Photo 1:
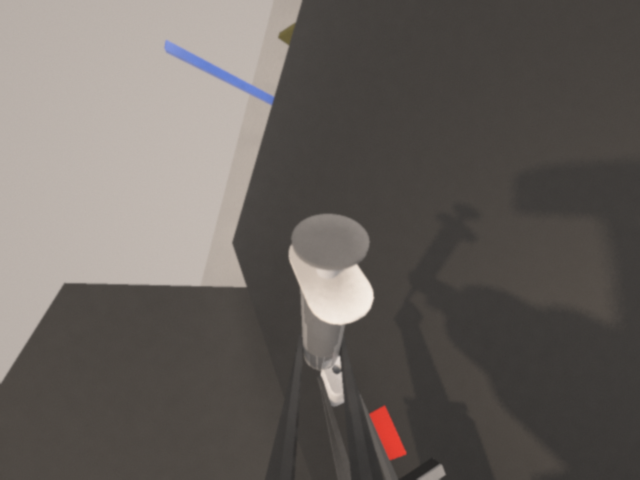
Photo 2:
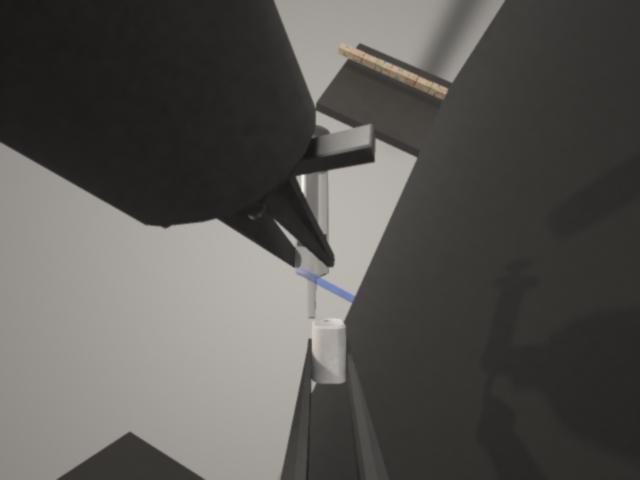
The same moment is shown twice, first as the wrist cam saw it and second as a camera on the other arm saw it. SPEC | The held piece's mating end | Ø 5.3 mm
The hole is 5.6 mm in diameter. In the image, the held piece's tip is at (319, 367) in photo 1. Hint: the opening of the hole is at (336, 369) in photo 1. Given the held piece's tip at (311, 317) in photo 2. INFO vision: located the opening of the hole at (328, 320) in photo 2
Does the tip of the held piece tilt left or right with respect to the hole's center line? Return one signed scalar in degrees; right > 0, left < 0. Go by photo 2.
0
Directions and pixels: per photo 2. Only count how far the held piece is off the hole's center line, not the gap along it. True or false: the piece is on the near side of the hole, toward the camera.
False
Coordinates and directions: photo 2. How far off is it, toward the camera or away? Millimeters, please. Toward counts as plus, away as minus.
-4.8 mm
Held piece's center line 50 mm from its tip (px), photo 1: (322, 328)
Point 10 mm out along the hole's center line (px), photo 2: (328, 301)
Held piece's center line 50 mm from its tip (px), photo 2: (312, 227)
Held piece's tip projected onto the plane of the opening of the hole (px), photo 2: (311, 319)
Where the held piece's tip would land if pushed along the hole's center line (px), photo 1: (319, 367)
